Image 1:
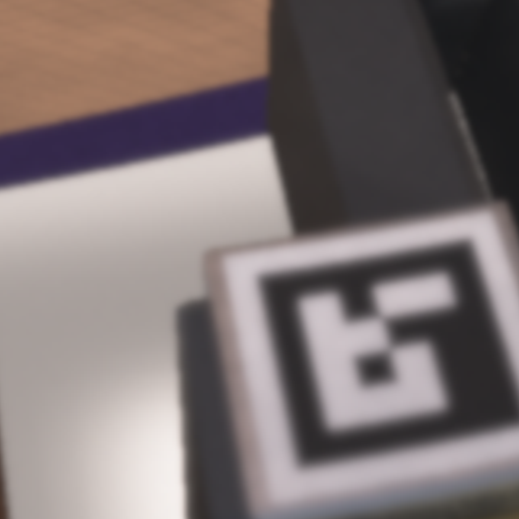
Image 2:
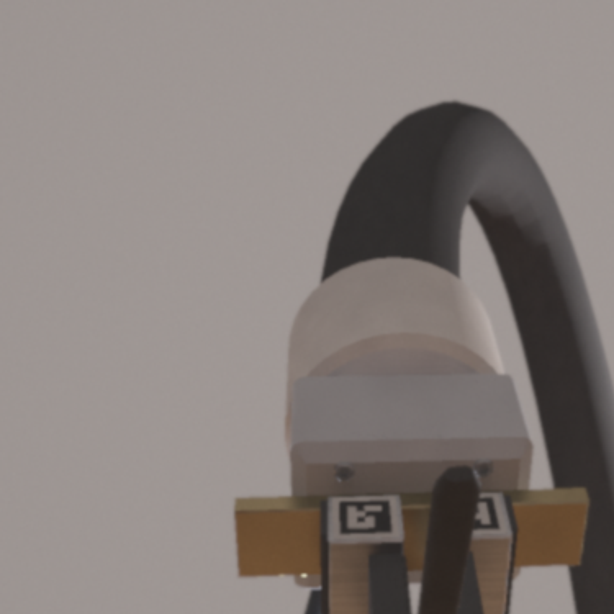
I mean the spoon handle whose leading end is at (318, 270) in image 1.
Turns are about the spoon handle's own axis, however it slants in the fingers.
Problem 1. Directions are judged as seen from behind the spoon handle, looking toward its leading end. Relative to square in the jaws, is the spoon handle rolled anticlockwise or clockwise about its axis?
clockwise
